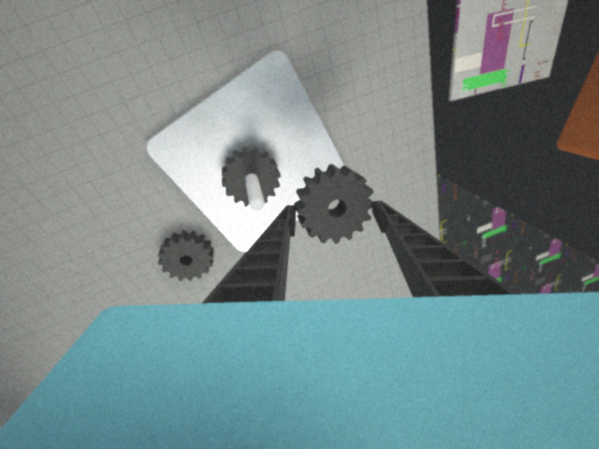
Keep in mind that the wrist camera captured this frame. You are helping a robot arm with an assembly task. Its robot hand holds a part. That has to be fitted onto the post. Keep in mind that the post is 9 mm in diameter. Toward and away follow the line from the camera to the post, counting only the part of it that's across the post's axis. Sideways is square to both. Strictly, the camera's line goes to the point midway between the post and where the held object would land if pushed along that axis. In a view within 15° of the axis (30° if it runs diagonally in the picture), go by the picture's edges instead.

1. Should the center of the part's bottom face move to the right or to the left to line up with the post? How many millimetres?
Left, 39 mm
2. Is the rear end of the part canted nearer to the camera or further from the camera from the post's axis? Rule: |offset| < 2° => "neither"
Nearer
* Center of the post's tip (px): x=257, y=205
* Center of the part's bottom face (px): x=330, y=200
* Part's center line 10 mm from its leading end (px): x=335, y=206
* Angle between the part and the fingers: 12.8°
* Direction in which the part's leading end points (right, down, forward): [-0.18, -0.40, 0.90]
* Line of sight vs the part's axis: 25.4°
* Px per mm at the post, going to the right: 1.7
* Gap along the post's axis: 13 mm
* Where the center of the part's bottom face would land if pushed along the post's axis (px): x=323, y=192
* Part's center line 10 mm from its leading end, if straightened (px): x=336, y=208
